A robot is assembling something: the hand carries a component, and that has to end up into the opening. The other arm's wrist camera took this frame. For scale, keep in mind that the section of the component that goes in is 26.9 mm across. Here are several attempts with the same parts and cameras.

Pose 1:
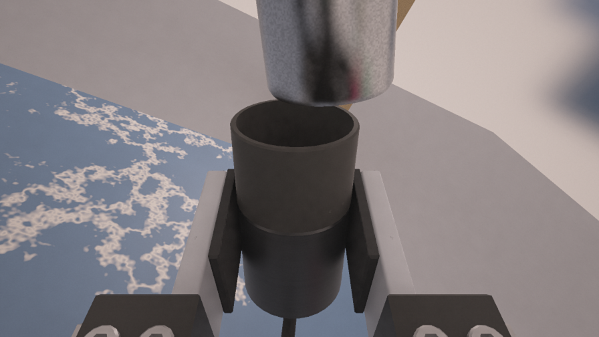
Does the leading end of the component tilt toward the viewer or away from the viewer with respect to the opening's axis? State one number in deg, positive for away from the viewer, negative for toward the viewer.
0
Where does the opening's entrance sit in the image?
(294, 119)
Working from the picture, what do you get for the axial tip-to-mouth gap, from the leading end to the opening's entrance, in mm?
8

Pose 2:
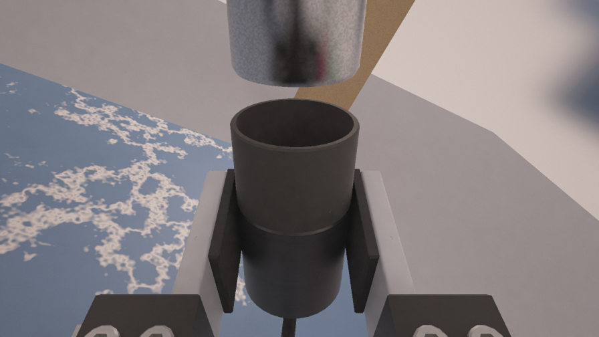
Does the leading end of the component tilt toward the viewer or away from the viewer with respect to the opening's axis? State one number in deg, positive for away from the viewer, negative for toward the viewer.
0
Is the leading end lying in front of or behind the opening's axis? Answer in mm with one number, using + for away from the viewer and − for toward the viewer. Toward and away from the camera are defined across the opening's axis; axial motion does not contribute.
0
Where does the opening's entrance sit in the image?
(294, 119)
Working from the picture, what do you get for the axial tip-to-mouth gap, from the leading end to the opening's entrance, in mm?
12

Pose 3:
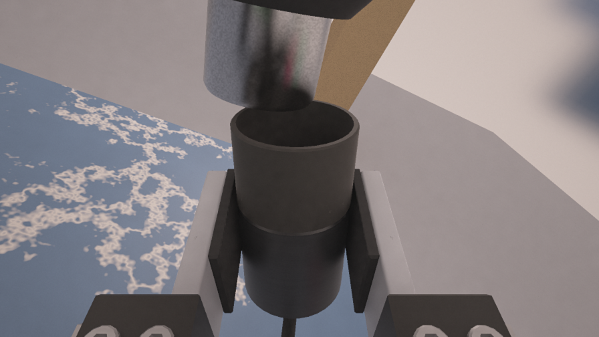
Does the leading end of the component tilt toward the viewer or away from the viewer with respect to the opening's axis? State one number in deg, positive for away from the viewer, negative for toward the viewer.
-1
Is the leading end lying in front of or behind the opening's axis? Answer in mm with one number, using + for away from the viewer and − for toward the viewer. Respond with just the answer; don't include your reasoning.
+8
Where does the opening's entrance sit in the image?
(294, 119)
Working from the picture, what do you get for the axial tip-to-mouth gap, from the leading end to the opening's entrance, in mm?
4

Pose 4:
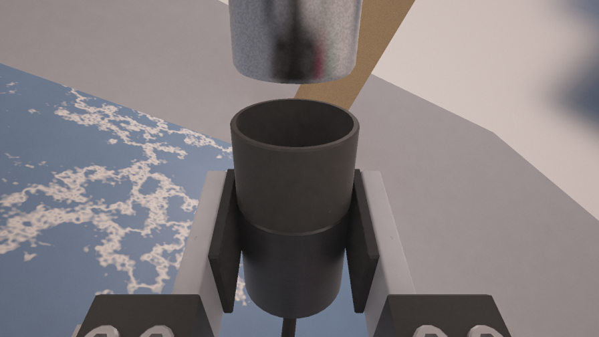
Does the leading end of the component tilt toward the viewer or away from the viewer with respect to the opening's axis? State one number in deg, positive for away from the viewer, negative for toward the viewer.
0
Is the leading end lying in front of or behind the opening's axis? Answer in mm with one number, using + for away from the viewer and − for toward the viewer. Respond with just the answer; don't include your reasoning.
+3
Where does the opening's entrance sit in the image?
(294, 119)
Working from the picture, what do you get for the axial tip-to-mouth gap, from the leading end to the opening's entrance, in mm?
11

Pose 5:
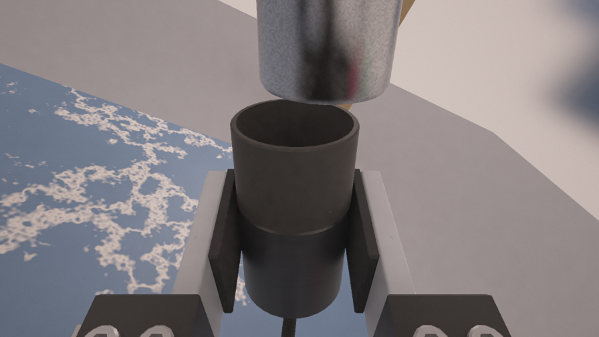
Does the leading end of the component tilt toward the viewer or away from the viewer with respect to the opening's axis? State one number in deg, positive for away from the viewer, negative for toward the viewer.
0
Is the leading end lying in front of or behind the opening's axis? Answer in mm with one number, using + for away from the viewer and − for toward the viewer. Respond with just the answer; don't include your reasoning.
-2
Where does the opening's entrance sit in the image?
(294, 119)
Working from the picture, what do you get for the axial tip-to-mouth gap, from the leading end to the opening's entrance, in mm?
9
